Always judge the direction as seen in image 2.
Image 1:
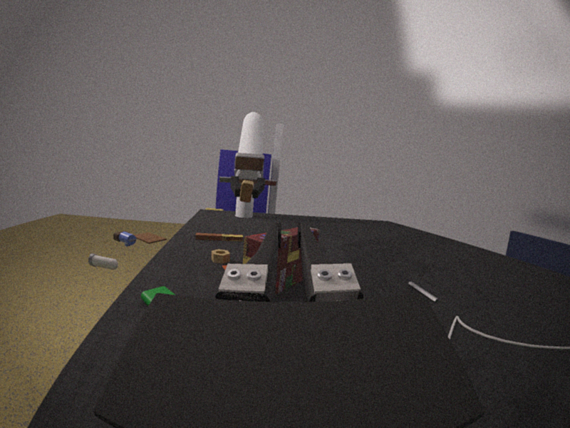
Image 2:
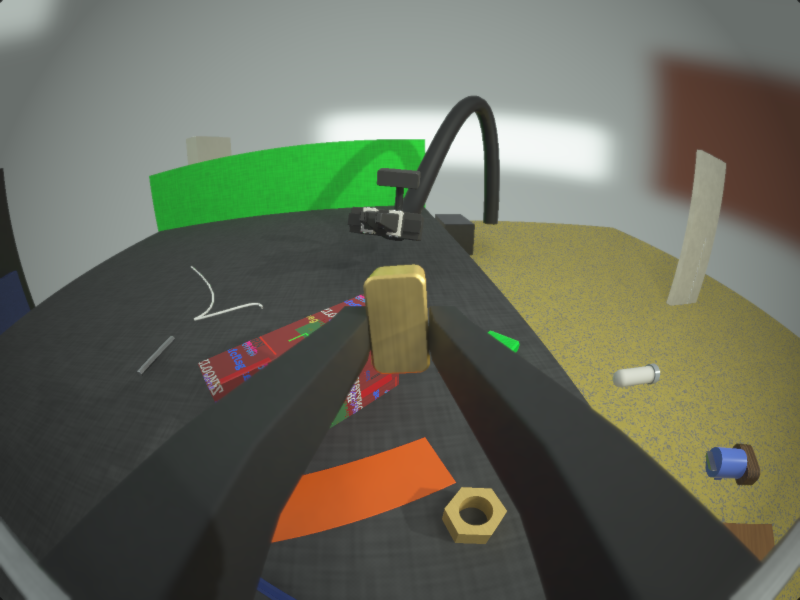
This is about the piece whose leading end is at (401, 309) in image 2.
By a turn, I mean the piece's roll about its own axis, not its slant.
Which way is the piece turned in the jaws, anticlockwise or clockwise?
anticlockwise
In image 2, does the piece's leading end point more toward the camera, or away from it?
away
